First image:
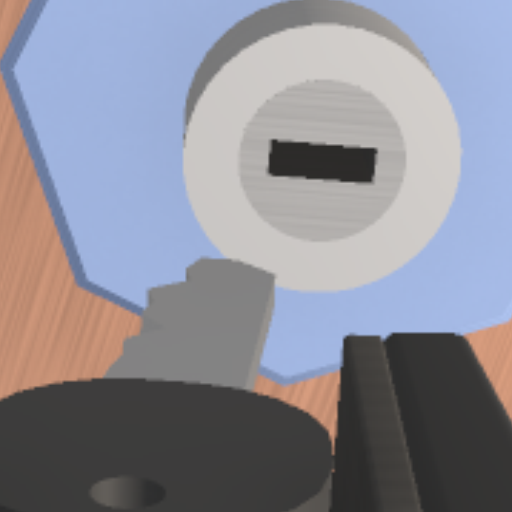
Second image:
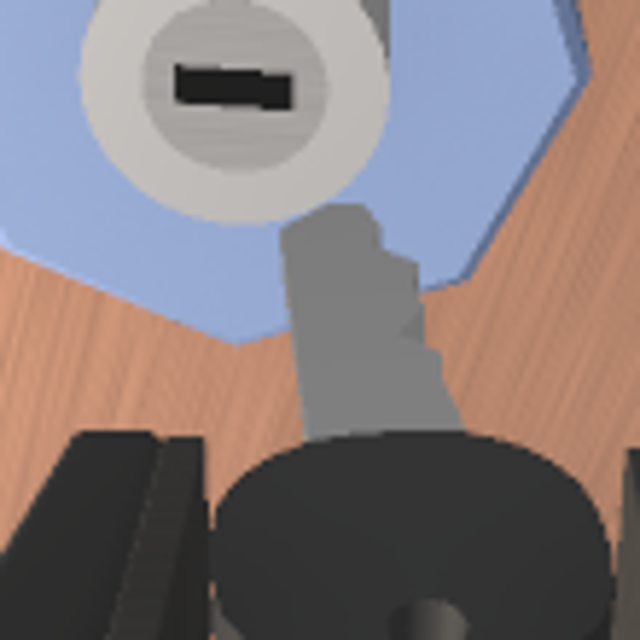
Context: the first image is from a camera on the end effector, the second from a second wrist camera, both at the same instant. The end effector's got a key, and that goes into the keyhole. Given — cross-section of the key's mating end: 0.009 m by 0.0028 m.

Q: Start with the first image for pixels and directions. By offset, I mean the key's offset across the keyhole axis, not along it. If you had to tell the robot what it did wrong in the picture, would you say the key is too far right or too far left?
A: I'd say it's too far left.
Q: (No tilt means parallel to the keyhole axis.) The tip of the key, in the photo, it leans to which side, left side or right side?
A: right
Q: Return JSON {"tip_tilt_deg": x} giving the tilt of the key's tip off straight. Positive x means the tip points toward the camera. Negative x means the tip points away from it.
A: {"tip_tilt_deg": -2}
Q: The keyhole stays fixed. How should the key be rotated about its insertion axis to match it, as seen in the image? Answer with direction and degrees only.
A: clockwise 3 degrees
